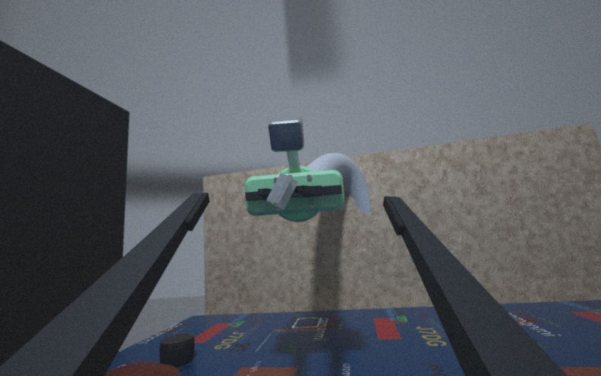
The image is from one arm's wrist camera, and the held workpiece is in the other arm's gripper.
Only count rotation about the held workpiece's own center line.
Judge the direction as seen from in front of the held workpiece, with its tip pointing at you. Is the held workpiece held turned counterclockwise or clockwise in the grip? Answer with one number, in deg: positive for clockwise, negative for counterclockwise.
32
